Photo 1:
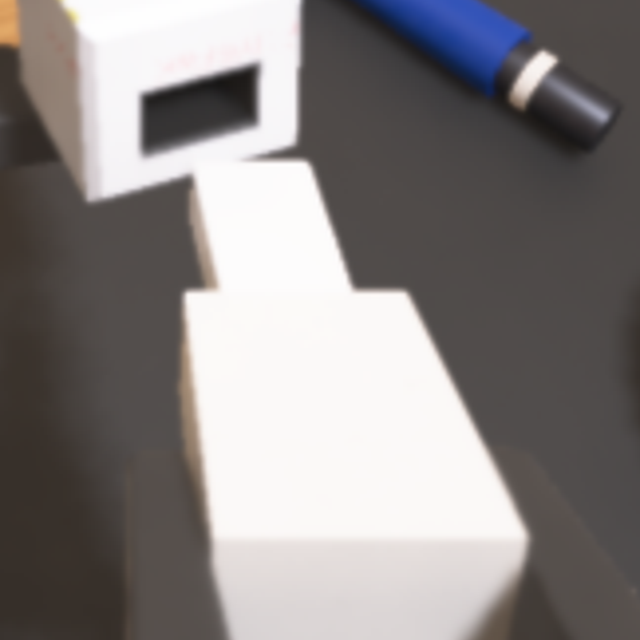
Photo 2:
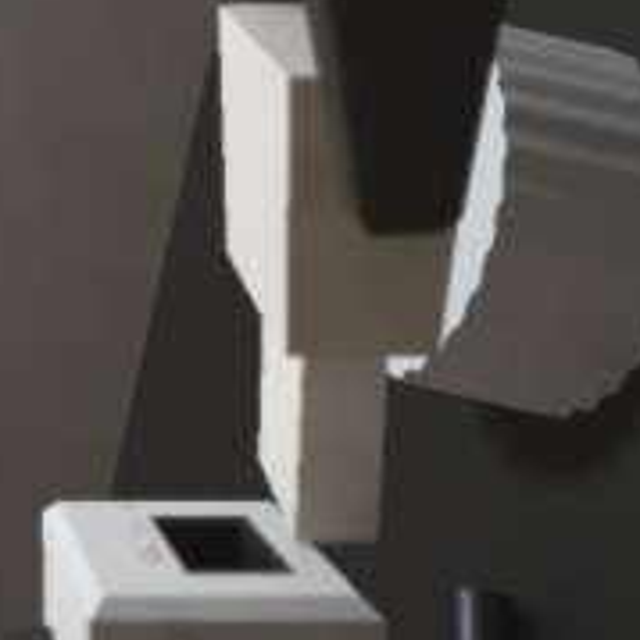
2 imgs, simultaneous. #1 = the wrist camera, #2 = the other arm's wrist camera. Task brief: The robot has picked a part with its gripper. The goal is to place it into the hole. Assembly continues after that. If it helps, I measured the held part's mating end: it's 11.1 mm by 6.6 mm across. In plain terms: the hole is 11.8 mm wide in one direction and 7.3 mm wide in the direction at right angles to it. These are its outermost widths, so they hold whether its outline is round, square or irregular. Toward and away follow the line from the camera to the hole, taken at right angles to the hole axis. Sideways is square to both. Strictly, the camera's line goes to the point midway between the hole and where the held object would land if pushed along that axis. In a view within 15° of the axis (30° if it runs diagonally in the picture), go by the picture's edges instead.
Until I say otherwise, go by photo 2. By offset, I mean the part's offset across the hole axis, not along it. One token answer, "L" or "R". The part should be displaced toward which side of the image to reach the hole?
L
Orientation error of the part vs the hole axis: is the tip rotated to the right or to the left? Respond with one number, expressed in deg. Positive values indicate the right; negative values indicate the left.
-3
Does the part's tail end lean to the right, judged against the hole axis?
Yes
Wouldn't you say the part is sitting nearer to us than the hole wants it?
No
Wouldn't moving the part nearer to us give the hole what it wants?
Yes
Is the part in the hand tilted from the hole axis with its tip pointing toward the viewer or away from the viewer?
Away
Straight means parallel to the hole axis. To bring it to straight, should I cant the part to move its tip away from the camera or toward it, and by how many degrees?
Tip toward the camera, 17°
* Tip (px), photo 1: (247, 187)
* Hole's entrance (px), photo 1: (200, 110)
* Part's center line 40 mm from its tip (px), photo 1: (354, 577)
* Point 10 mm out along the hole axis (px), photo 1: (250, 180)
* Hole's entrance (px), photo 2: (218, 543)
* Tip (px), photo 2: (315, 501)
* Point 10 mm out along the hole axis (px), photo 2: (215, 419)
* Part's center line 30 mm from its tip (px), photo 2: (329, 174)
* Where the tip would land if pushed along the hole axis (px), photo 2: (315, 524)
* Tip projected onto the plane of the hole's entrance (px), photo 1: (238, 174)
